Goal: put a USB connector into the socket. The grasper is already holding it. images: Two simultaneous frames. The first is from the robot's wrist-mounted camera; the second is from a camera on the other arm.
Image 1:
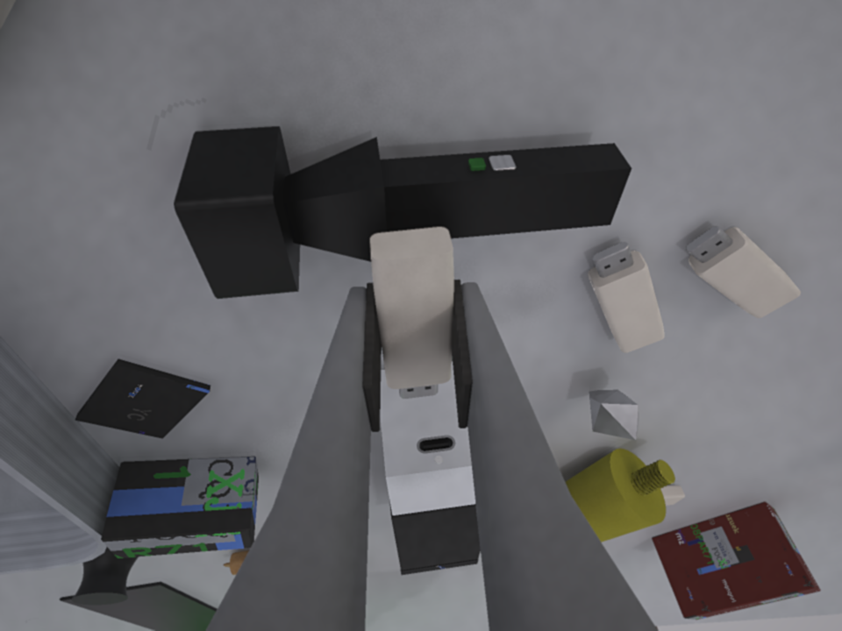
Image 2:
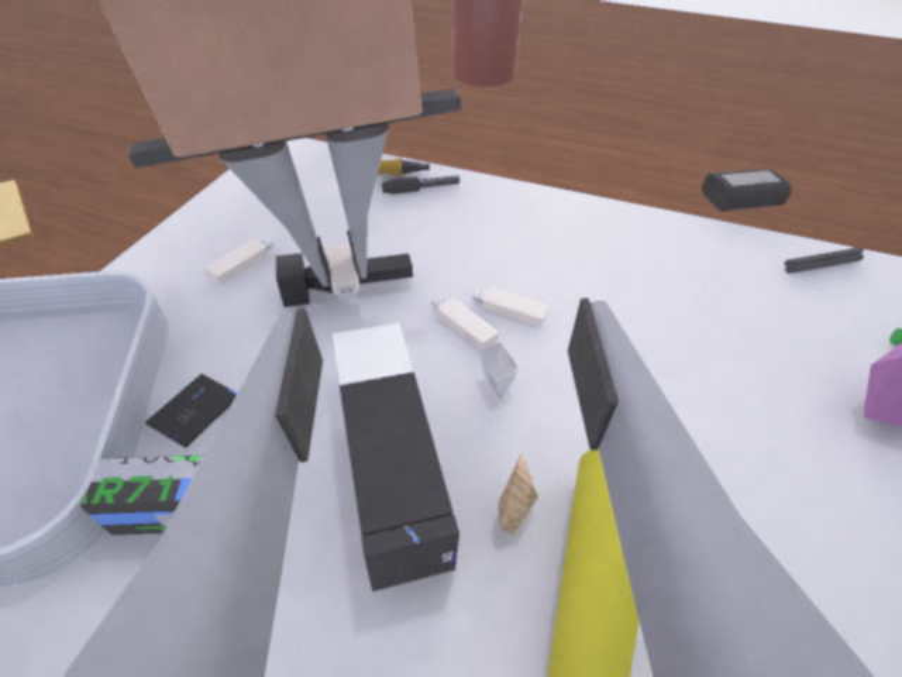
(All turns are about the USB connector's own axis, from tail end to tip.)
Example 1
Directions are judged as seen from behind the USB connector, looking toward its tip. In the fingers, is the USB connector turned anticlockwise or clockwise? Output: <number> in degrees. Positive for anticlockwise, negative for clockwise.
5.4

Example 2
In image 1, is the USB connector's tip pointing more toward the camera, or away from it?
Away

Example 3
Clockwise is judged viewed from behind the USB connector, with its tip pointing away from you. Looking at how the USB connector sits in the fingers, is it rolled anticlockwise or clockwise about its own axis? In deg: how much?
Anticlockwise, 5.4°
